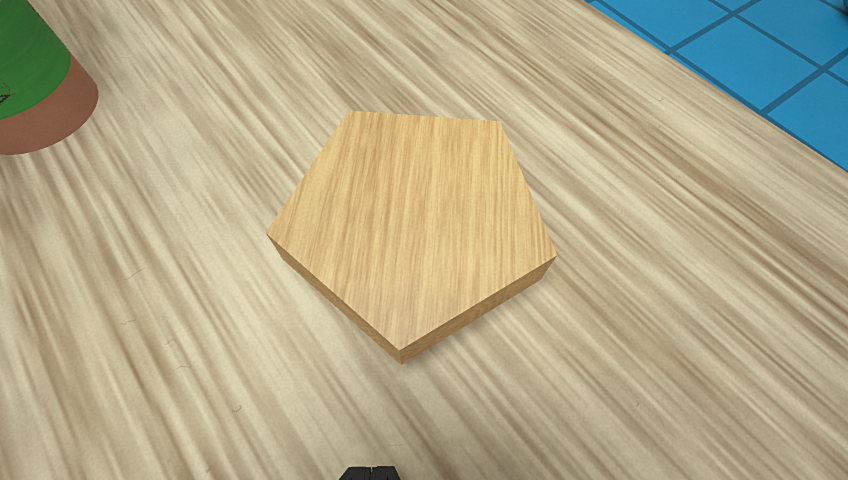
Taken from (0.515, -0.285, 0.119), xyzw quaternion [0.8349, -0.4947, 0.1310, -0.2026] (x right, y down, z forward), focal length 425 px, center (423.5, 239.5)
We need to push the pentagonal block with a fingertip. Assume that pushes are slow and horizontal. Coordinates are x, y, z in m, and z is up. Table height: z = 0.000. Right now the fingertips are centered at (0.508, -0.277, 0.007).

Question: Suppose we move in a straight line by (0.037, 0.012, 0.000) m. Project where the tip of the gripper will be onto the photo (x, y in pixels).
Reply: (405, 314)

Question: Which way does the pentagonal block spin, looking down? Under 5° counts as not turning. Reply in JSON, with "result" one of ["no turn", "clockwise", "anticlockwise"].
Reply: {"result": "no turn"}
